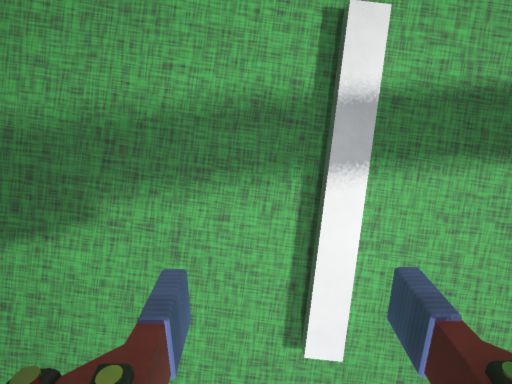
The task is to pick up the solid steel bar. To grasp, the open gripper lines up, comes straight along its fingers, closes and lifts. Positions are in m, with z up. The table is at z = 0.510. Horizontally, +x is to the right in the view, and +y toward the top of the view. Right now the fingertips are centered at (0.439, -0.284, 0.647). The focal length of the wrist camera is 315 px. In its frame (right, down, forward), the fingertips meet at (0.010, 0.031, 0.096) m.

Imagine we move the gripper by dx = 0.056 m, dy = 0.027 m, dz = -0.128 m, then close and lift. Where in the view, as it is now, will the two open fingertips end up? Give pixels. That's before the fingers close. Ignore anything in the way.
(306, 186) and (393, 185)

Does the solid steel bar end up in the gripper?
Yes

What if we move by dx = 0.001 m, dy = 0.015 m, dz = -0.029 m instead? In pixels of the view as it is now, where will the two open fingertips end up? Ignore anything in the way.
(205, 228) and (361, 226)

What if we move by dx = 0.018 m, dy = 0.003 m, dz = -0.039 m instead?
(250, 251) and (392, 250)

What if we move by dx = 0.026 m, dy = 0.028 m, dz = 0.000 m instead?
(274, 204) and (479, 202)

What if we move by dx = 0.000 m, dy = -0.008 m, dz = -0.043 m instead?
(210, 273) and (347, 272)
